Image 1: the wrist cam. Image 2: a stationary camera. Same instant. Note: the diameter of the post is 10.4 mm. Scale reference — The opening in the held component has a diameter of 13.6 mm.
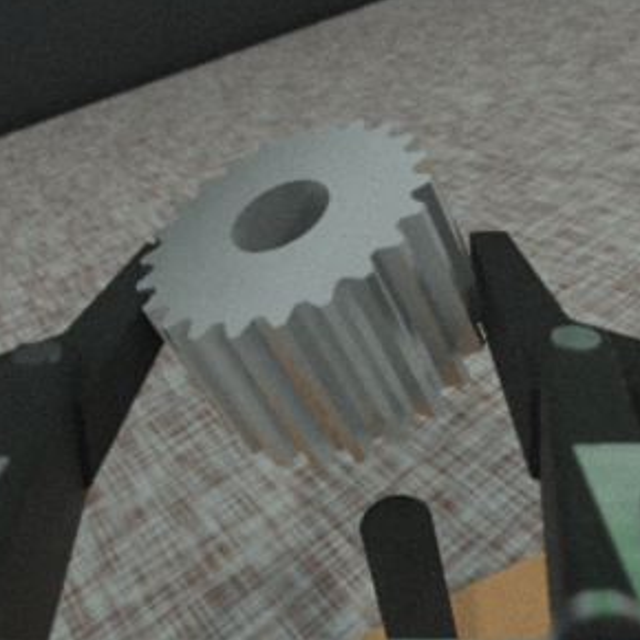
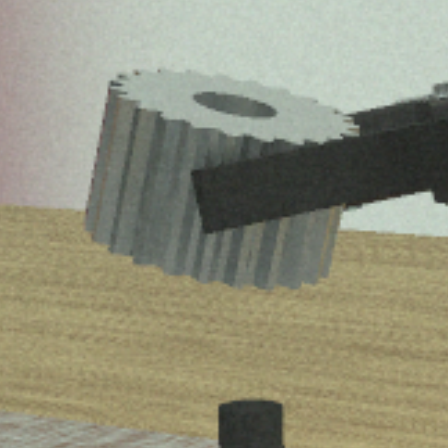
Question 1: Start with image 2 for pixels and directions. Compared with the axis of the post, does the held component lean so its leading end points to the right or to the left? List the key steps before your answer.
Leading end at [207, 246]
20 mm back along its center line: [231, 124]
If it were straight, that would be at [202, 119]
The difference has a component of 28.1 px to the right
At about 6.41 px/mm, that's 28.1 / 6.41 = 4.4 mm
Its tail end leans asin(4.4 / 20) = 13° that way, so its leading end points to the left
Final answer: left

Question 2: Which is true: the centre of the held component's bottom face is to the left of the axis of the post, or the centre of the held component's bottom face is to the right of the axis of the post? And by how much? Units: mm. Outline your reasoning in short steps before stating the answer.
Leading end at [207, 246], post at [250, 406]
Gap along the axis ≈ 26.5 mm
Pushed straight on, it lands at [212, 412]
Its miss has a component of 38.0 px to the left
Scale that way ≈ 6.28 px/mm
Offset = 38.0 / 6.28 = 6.1 mm
Final answer: left, 6.1 mm

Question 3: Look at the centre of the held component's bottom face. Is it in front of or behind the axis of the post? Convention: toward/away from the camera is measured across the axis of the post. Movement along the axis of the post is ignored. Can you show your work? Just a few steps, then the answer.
Image 2: leading end at [207, 246], post at [250, 406]
Image 1: leading end at [349, 339], post at [396, 523]
Let g be the gap along the axis, d the offset away from image 2's camera, and s the offset to the right in image 2
s ≈ -6.0 mm
In image 2 it looks 25.2 mm out along the axis: 0.98 g + 0.21 d = 25.2
In image 1 it looks -0.5 mm across the axis (right is positive): 0.91 d - 0.41 s = -0.5
Solving: g = 26.4 mm, d = -3.3 mm
Final answer: in front

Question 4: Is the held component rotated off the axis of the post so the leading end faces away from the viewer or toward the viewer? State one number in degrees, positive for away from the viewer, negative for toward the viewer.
8
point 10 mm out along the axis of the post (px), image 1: [383, 467]
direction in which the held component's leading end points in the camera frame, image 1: [0.39, 0.81, 0.45]
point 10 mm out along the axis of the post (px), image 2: [248, 344]
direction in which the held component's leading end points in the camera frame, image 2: [-0.18, 0.95, 0.25]
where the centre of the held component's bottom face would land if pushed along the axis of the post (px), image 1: [384, 488]

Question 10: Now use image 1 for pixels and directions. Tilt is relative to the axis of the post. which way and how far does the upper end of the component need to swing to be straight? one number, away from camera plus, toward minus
+8°

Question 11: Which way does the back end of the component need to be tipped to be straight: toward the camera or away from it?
The back end needs to be tipped away from the camera.

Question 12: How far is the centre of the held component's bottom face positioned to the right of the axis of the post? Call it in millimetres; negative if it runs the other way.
-0.5
